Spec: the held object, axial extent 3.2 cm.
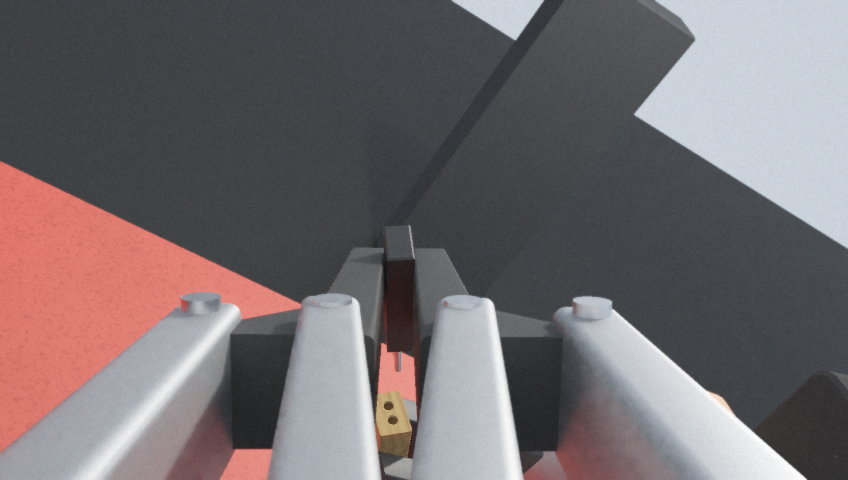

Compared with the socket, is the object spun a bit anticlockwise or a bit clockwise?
clockwise
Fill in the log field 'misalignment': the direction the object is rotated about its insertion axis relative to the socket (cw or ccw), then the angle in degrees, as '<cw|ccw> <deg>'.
cw 9
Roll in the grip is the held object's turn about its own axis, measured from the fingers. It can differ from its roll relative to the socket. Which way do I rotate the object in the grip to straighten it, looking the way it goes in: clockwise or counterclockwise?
clockwise
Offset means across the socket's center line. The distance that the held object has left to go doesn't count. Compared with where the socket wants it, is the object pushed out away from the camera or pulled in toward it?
Pushed out
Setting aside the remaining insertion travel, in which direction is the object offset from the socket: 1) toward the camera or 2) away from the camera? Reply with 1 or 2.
2
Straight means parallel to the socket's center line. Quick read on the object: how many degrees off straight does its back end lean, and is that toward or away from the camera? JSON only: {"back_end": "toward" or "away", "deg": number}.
{"back_end": "toward", "deg": 4}
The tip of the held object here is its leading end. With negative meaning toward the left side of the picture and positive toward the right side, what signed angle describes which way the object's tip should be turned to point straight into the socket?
-5°
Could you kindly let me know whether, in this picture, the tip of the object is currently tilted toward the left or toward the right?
The tip is tilted toward the right.
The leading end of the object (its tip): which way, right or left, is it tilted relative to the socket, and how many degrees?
Right, 5°
